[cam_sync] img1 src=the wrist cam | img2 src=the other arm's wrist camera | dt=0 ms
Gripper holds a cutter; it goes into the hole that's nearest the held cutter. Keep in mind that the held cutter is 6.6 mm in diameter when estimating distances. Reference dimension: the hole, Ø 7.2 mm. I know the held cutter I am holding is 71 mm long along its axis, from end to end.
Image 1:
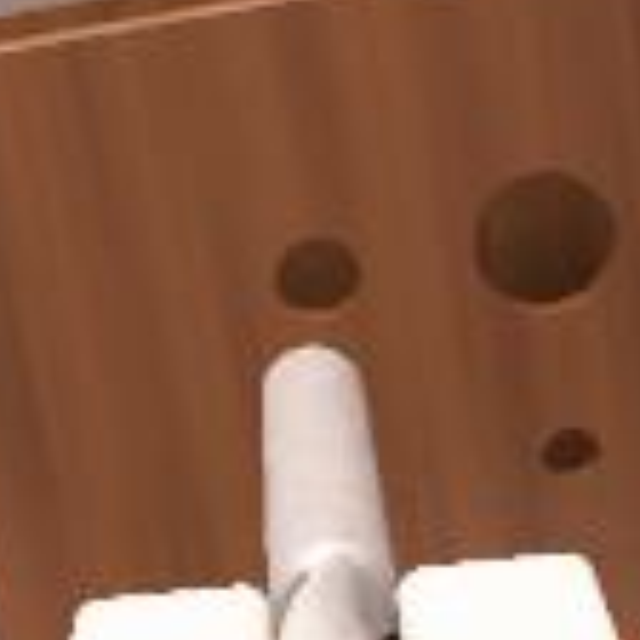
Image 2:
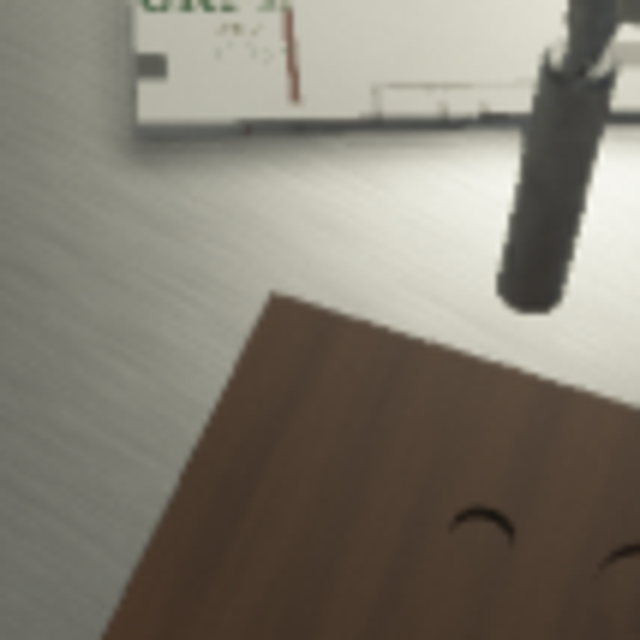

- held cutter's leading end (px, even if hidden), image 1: (312, 391)
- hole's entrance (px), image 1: (318, 279)
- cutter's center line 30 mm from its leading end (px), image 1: (332, 590)
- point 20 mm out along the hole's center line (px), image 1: (328, 357)
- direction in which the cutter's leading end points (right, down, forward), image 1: [0.04, -0.40, 0.92]
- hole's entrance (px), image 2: (482, 534)
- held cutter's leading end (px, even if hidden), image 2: (529, 292)
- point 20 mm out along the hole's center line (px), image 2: (505, 432)
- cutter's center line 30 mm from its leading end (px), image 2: (577, 75)
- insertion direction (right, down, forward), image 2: [-0.01, 0.59, 0.81]
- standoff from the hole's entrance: 37.9 mm
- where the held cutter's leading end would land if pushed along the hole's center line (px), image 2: (482, 502)
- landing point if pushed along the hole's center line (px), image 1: (295, 236)
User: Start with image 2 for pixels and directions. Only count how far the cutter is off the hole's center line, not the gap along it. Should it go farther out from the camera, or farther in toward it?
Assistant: Farther in toward the camera, 4.1 mm.
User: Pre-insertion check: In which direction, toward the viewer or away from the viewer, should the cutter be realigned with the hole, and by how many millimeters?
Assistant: Toward the viewer, 4.1 mm
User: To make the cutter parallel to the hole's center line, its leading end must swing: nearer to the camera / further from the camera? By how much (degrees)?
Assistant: 0°
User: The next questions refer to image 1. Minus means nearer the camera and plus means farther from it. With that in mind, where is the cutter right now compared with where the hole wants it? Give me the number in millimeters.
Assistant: -3.9 mm
